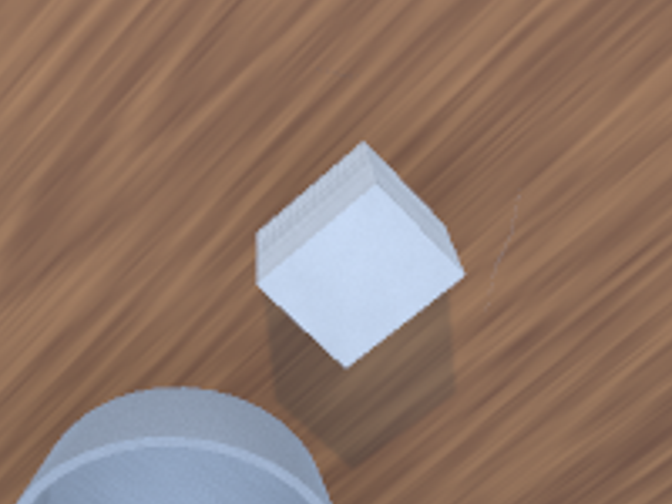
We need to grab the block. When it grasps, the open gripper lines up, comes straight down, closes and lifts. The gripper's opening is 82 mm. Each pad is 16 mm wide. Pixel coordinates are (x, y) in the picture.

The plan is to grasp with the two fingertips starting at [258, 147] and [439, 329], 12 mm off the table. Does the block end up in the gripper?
Yes.
